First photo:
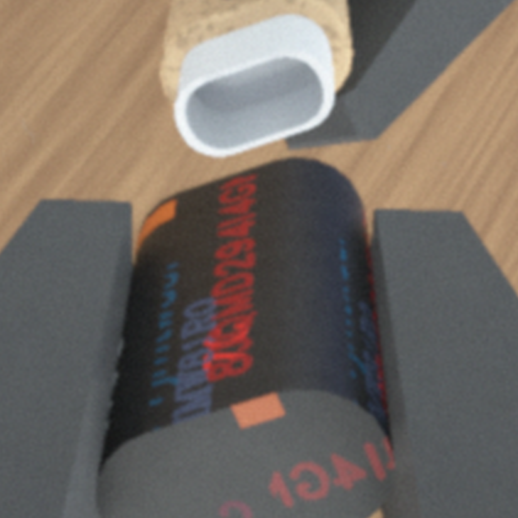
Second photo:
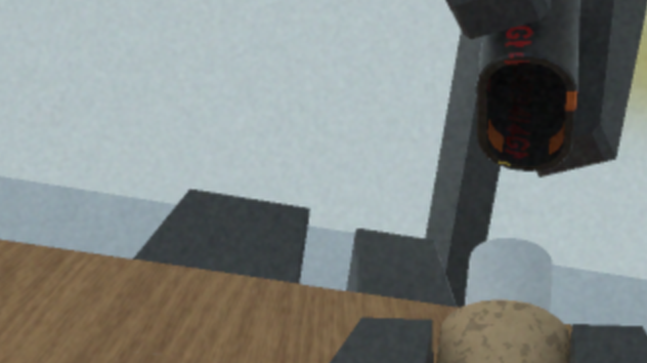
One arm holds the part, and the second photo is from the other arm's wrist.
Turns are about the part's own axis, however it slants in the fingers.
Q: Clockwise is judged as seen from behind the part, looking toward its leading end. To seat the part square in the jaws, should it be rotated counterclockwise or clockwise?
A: clockwise
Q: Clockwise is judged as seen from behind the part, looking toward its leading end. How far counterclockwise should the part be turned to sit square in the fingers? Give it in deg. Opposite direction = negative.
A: -22.4
